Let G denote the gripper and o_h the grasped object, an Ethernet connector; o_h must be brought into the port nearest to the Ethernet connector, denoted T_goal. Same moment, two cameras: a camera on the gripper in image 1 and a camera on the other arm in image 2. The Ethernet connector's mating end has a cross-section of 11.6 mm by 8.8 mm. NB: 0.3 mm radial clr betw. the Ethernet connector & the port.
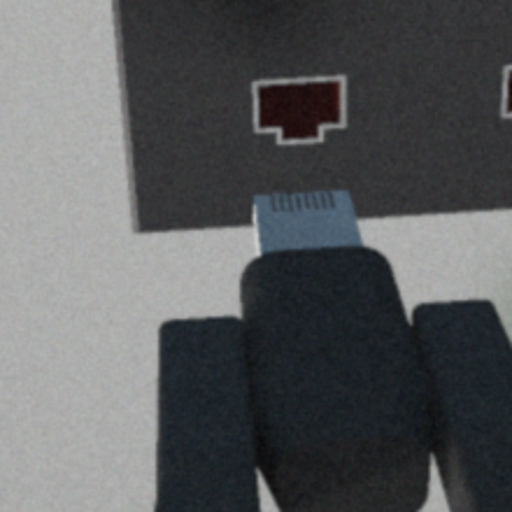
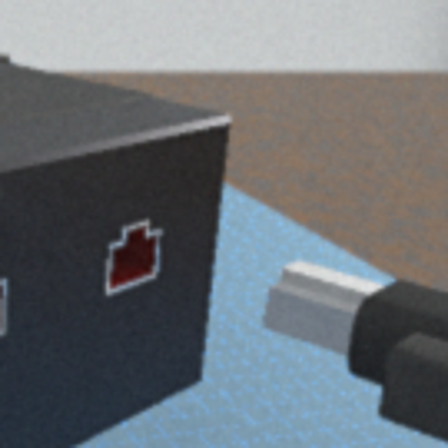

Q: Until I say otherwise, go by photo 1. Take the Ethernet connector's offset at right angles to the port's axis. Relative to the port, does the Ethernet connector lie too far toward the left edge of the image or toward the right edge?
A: It lies too far toward the left edge.

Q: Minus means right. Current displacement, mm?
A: 3 mm
